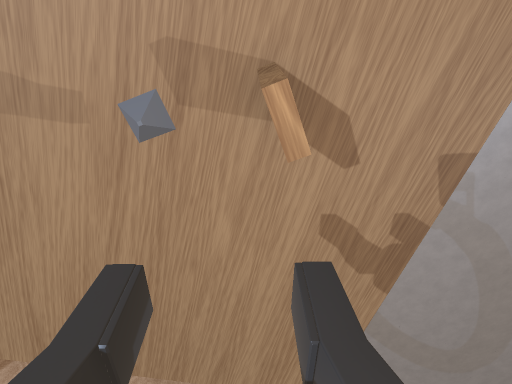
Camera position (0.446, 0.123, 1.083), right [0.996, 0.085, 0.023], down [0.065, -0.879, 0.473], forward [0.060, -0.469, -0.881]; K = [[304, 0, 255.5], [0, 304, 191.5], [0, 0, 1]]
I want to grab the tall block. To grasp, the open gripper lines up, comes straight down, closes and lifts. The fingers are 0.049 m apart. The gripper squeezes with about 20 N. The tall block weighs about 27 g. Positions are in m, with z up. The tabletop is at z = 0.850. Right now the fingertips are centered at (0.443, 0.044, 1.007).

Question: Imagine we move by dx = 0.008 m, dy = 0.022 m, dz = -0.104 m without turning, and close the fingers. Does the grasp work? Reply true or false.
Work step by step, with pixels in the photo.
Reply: Open fingertips: (207, 134) and (288, 134)
Their height above the table: 0.053 m
Way in: a finger hits the tall block at (299, 132).
Answer: false

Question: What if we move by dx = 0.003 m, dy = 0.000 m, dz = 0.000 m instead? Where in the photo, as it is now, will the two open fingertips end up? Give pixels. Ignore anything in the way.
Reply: (158, 288) and (301, 286)

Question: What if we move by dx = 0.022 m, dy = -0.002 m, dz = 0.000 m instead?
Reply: (214, 295) and (354, 293)

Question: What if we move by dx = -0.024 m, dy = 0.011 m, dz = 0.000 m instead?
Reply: (68, 259) and (222, 257)

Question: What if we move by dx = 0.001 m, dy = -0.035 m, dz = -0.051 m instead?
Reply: (183, 264) and (274, 263)

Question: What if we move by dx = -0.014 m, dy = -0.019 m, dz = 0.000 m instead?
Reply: (115, 324) and (248, 322)

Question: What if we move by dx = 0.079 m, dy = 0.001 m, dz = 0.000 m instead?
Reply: (373, 296) and (509, 294)

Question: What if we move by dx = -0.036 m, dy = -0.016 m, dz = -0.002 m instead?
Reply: (53, 310) and (188, 308)

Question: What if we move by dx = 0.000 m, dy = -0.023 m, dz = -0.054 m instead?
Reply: (181, 243) and (273, 242)
